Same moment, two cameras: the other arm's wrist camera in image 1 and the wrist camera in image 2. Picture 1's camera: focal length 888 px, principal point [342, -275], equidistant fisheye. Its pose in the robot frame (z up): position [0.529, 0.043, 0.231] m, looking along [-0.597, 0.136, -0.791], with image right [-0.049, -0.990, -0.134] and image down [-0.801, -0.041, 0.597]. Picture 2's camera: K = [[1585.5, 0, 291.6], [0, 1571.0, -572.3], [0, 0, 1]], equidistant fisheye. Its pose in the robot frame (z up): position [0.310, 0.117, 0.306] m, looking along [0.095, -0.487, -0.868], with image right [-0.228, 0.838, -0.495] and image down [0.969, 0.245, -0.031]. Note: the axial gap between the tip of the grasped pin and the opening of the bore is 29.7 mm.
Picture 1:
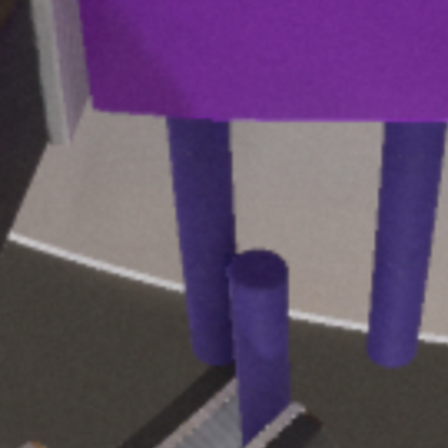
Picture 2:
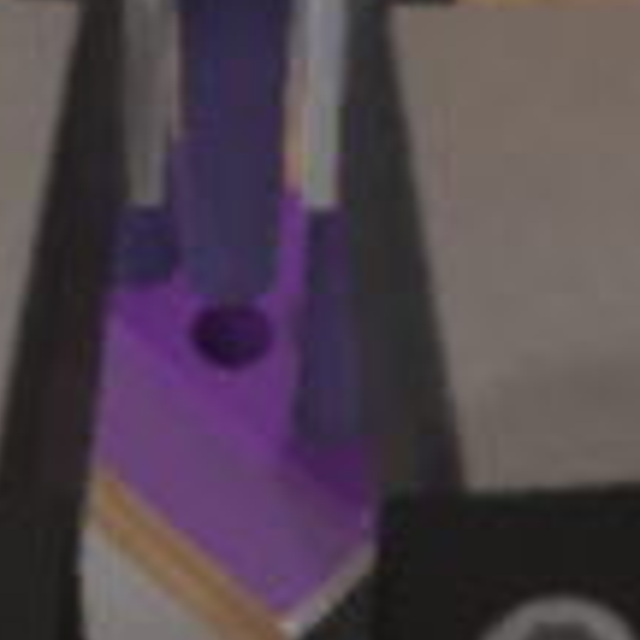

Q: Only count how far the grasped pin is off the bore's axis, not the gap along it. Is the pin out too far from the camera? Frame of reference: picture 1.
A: No

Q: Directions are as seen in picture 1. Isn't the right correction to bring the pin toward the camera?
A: No

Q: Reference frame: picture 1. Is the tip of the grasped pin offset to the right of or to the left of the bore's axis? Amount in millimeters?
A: Left, 7.2 mm

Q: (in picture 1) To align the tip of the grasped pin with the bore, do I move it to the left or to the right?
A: Right

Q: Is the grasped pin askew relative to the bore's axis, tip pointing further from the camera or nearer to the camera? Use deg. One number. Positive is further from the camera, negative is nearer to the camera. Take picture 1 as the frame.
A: 0

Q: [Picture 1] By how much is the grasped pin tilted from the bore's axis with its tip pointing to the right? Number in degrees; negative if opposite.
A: 0
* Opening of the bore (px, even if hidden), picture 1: [307, 86]
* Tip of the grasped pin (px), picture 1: [258, 267]
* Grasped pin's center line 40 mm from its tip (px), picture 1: [264, 404]
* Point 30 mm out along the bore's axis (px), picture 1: [305, 234]
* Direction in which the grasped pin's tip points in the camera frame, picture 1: [0.03, -0.97, -0.24]
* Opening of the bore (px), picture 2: [232, 334]
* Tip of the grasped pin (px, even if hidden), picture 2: [230, 269]
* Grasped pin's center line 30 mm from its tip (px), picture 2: [233, 70]
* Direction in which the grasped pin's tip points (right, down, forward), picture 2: [-0.03, 0.90, 0.44]
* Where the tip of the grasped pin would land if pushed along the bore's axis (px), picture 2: [229, 411]
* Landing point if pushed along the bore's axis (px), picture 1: [252, 120]
